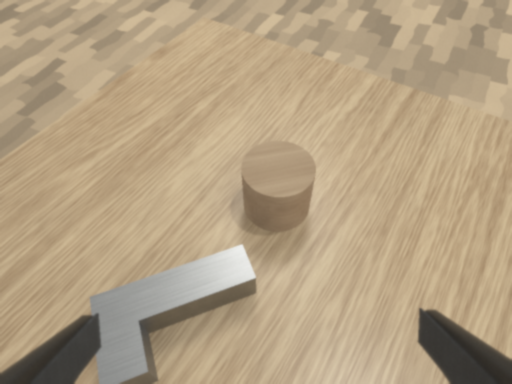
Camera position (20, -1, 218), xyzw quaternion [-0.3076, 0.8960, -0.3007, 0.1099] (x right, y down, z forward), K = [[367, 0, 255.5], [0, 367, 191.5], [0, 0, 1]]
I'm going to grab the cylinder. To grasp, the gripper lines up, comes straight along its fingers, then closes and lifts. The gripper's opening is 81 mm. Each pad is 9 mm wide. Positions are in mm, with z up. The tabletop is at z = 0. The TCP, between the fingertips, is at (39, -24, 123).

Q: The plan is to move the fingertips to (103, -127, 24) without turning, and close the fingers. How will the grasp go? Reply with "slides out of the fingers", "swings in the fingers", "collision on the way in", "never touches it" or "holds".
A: holds

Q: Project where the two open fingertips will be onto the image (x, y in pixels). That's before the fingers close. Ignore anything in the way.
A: (217, 190) and (339, 188)

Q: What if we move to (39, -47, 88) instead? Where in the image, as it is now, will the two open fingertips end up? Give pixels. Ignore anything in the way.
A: (187, 306) and (412, 302)

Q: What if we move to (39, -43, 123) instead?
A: (157, 273) and (446, 269)

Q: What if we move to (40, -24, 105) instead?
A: (119, 346) and (393, 341)

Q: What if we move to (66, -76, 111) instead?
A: (181, 182) and (396, 178)
